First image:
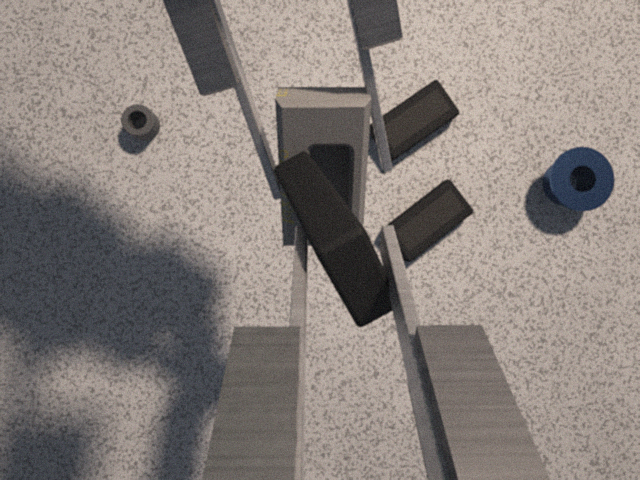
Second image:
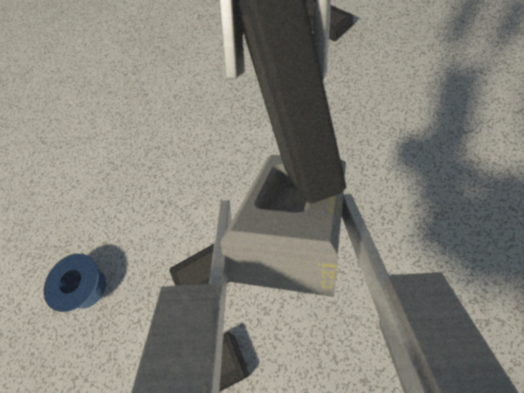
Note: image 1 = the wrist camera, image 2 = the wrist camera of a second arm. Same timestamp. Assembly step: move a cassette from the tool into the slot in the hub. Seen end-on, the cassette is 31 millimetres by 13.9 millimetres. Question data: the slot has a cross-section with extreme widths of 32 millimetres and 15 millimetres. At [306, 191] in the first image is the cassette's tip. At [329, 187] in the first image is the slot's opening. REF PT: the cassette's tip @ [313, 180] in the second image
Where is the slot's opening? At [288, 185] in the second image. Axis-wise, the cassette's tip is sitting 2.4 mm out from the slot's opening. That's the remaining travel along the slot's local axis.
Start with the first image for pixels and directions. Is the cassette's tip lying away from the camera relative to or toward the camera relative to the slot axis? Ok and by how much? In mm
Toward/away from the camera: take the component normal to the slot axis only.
away, 0.4 mm
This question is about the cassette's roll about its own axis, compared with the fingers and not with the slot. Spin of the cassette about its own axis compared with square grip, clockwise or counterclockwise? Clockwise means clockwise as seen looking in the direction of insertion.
counterclockwise
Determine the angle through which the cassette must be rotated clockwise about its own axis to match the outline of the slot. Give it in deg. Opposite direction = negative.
+24
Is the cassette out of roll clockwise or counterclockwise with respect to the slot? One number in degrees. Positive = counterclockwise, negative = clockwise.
+24
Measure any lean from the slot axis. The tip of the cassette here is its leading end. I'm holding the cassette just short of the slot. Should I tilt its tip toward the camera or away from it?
Toward the camera.
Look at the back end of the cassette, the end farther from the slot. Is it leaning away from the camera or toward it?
Toward it
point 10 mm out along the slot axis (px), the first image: [330, 199]
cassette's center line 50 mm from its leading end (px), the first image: [348, 261]
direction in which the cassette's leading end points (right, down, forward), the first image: [-0.26, -0.48, 0.84]
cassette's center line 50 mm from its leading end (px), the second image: [273, 30]
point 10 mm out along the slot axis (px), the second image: [288, 159]
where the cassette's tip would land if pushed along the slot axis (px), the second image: [313, 186]
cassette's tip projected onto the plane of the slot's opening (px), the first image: [306, 188]
